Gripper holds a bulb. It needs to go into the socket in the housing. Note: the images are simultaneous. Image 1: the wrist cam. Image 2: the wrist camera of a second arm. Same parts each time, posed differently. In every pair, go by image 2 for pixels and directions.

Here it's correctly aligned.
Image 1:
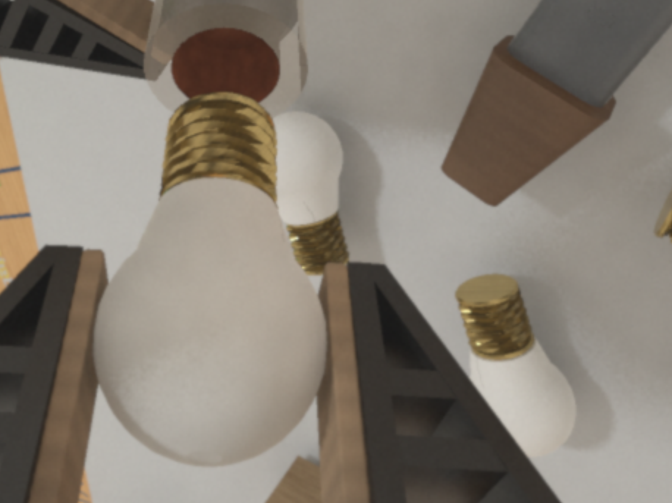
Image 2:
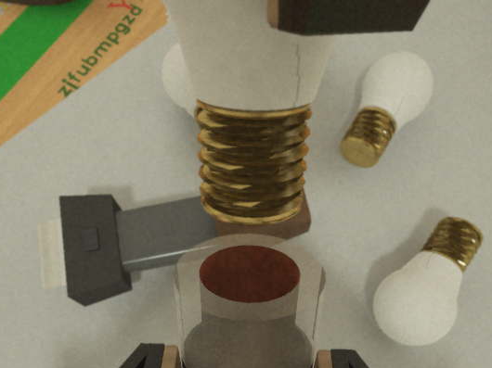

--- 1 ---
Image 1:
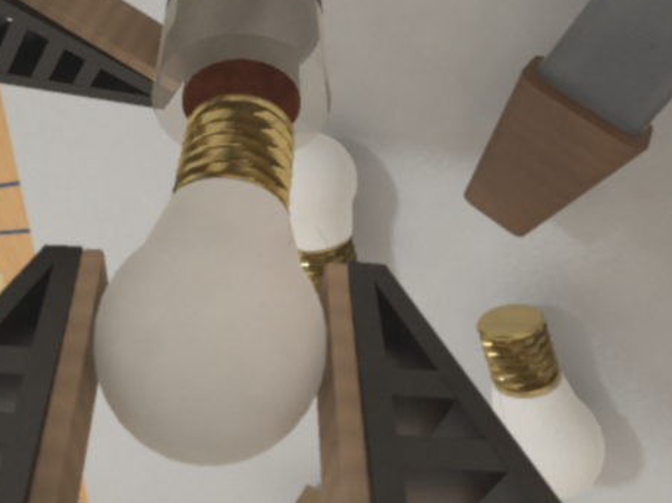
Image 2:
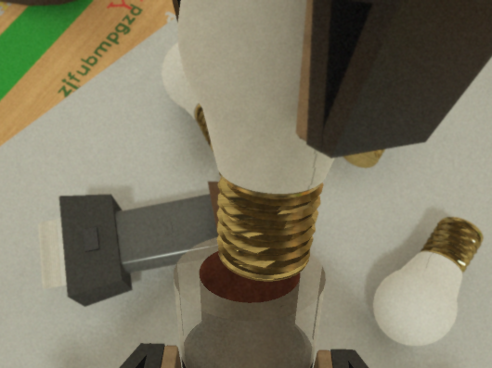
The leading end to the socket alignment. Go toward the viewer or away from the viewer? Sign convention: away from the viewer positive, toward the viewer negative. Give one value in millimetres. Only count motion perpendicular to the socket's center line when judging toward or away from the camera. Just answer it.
-1.3
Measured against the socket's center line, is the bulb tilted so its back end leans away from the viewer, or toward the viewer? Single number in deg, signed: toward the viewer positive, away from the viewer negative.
+4
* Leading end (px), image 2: (263,253)
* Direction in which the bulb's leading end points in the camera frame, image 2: [-0.06, 0.76, 0.64]

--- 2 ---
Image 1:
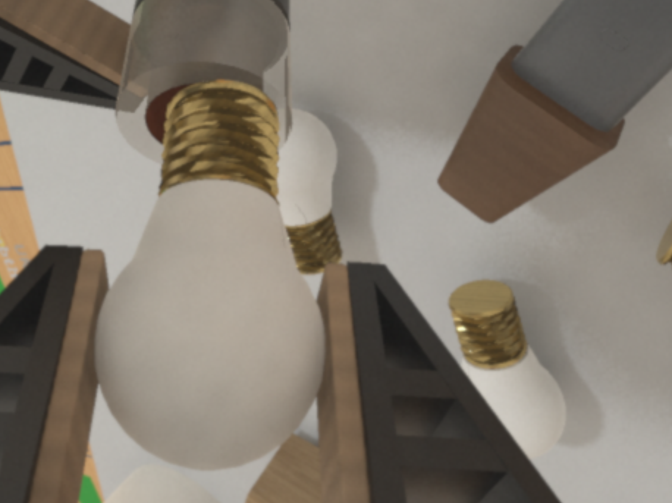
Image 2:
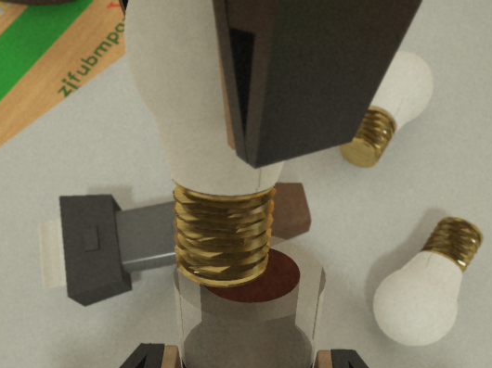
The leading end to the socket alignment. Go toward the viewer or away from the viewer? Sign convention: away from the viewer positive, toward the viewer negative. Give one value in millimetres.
-0.7
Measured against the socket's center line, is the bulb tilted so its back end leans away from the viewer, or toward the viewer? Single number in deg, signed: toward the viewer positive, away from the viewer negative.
-1
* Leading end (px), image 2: (222,262)
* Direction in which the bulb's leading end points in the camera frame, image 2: [-0.06, 0.82, 0.57]

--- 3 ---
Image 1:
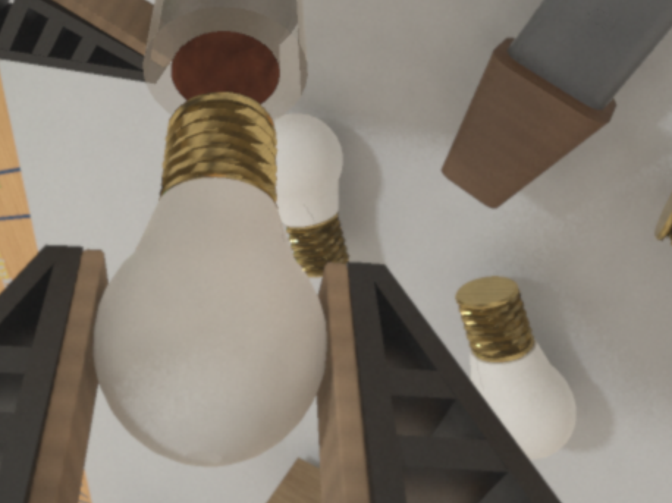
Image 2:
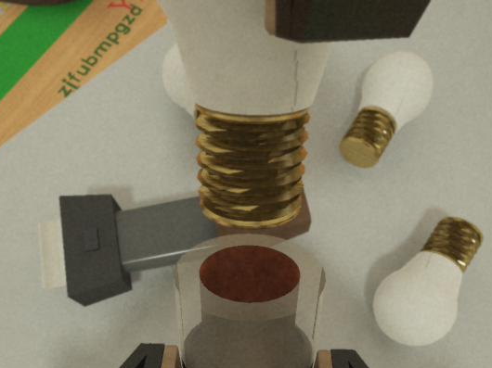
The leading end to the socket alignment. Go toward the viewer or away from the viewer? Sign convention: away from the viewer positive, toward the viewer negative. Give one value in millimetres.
+0.1
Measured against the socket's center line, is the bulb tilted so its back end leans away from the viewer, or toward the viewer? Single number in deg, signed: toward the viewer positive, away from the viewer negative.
0
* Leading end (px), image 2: (250,206)
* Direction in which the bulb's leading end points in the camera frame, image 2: [-0.02, 0.81, 0.58]

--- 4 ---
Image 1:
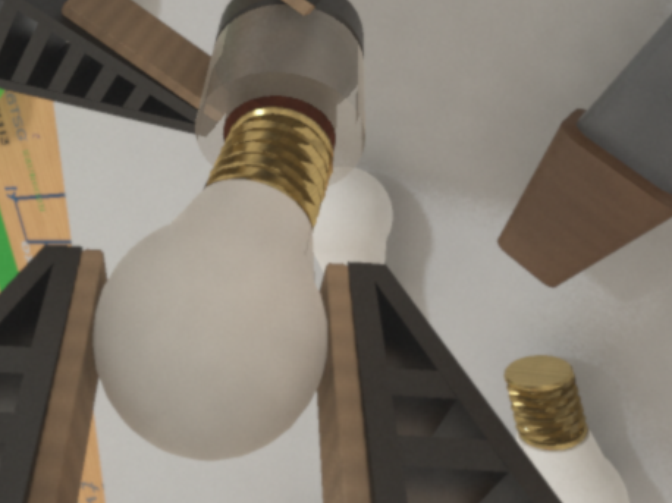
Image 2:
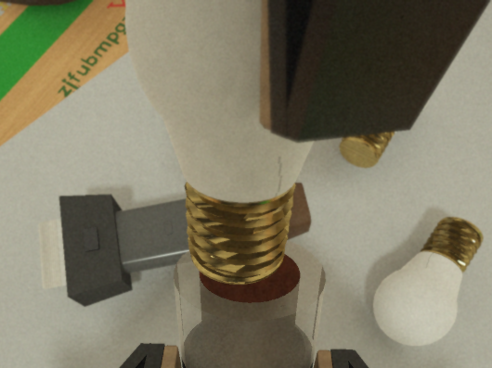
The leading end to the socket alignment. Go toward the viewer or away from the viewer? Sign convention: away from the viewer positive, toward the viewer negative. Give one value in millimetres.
+0.4
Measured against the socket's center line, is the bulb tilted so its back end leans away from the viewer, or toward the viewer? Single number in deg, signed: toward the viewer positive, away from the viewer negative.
+11
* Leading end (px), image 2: (237,252)
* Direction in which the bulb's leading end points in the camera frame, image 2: [-0.05, 0.69, 0.72]

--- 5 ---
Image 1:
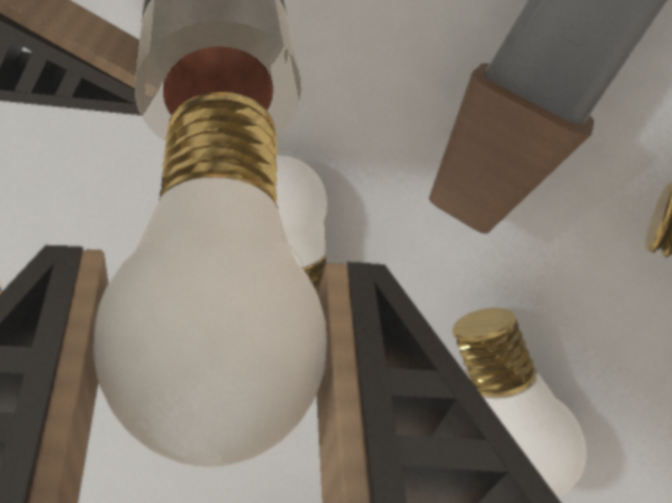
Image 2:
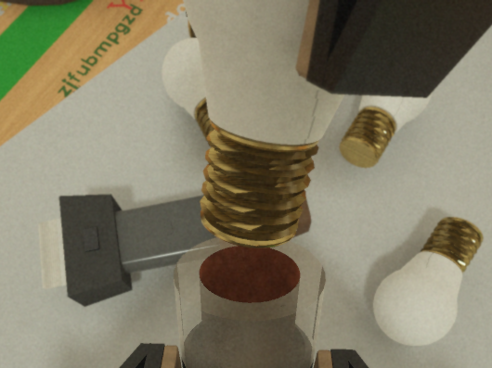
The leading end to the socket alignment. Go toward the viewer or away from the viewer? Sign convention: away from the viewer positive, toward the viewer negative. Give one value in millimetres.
-0.1
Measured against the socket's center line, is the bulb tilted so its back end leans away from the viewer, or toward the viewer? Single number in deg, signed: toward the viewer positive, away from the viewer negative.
+1
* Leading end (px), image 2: (248,223)
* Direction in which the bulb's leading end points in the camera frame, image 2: [-0.16, 0.79, 0.59]
